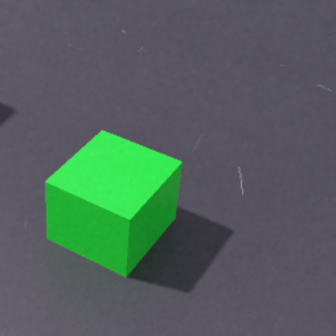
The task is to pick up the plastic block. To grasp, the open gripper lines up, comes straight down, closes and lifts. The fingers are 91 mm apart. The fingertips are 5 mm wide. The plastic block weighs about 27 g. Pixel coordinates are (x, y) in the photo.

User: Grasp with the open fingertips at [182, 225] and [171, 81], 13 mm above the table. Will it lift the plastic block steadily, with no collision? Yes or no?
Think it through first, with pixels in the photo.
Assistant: Way in: clear.
The fingers overlap it by 14 mm from their tips.
They only catch its edge, so the first finger pushes it aside.
Answer: No
